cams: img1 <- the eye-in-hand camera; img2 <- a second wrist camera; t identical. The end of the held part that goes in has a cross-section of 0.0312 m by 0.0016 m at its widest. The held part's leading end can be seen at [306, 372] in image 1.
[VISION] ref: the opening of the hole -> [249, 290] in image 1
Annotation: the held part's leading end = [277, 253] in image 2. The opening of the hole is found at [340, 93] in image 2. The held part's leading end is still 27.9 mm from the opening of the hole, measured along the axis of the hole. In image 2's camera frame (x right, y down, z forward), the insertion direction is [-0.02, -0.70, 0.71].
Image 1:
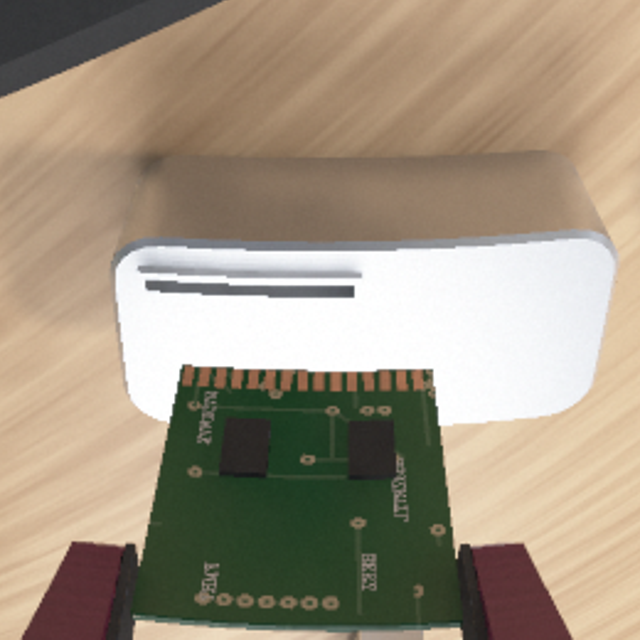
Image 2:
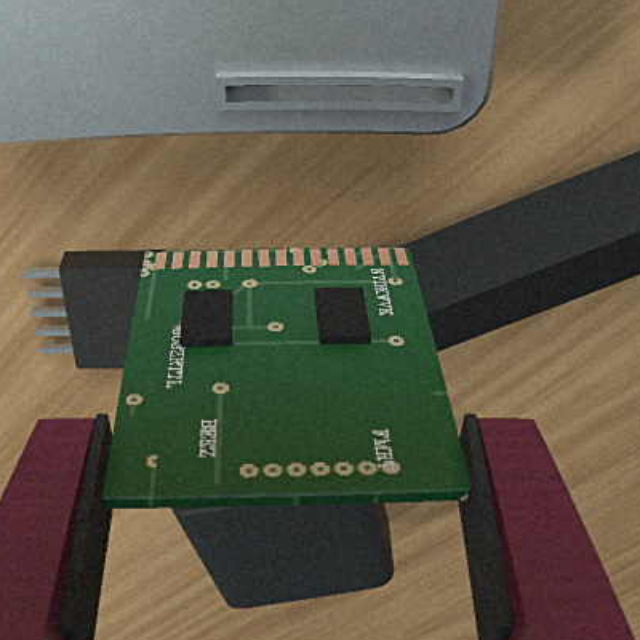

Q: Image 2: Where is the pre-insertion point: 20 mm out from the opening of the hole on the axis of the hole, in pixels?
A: [351, 158]

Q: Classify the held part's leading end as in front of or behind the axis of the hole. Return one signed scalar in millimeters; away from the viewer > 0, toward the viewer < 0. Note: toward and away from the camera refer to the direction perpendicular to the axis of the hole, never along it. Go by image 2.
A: 8

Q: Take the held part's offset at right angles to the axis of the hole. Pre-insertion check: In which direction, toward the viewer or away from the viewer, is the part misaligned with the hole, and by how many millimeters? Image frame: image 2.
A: Away from the viewer, 8 mm

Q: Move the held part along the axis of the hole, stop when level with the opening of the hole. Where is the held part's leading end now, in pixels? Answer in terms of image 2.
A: [275, 146]

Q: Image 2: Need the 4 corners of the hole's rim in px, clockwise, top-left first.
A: [224, 85], [454, 87], [452, 104], [225, 102]

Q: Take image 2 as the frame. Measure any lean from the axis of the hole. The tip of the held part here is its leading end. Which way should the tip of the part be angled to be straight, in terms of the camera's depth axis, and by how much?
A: Toward the camera, 2°

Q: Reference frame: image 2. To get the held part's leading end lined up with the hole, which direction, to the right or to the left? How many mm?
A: 10 mm right

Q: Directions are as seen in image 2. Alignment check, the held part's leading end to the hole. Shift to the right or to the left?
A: right

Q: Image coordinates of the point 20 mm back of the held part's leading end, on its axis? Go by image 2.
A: [281, 359]

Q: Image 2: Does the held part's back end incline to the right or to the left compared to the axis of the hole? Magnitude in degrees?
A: 1° right

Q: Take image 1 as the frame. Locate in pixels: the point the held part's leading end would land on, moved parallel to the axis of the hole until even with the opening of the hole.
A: [308, 250]

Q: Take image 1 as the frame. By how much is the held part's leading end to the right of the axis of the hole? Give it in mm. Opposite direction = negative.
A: 9

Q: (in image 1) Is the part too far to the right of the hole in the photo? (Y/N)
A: Y
